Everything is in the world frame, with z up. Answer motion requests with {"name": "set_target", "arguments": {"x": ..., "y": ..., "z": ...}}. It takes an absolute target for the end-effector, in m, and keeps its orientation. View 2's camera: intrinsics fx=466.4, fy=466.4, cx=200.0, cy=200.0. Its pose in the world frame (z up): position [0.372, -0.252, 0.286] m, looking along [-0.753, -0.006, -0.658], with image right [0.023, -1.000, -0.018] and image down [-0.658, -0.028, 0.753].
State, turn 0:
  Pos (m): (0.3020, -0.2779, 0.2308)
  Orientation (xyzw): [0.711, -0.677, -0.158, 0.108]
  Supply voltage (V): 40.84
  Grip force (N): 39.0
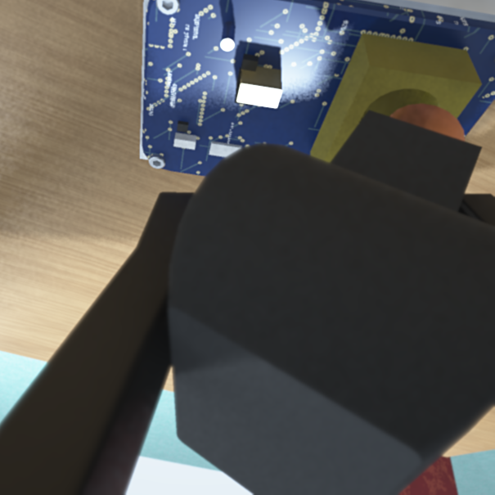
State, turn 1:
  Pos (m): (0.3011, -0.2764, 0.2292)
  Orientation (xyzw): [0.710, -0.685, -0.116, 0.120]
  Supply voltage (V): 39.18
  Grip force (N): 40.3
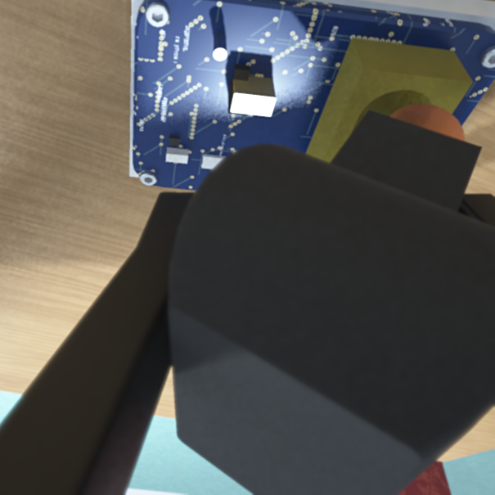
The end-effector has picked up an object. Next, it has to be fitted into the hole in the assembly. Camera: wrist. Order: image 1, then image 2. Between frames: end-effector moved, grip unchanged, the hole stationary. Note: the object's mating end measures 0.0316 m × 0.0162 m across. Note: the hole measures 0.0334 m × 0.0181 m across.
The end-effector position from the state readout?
(0.3011, -0.2764, 0.2292)

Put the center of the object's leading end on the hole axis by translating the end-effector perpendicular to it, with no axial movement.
{"name": "set_target", "arguments": {"x": 0.2931, "y": -0.2757, "z": 0.2292}}

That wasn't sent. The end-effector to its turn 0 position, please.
{"name": "set_target", "arguments": {"x": 0.3020, "y": -0.2779, "z": 0.2308}}
